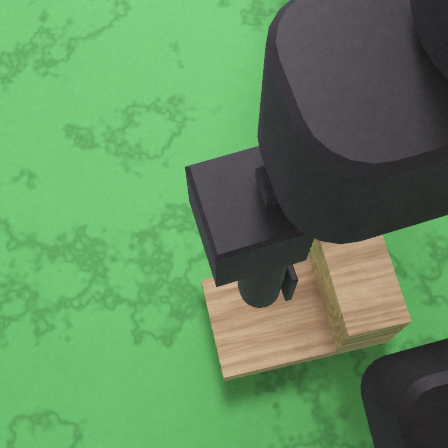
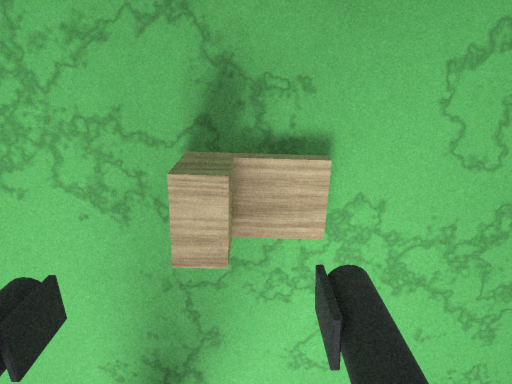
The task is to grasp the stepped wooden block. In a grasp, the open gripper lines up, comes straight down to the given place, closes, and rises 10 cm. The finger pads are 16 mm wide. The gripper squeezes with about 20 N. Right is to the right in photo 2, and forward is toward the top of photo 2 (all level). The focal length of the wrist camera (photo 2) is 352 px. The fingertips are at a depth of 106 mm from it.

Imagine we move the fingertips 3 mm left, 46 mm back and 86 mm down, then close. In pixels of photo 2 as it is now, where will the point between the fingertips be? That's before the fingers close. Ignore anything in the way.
(214, 269)

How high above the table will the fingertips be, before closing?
27 mm

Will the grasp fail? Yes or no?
Yes
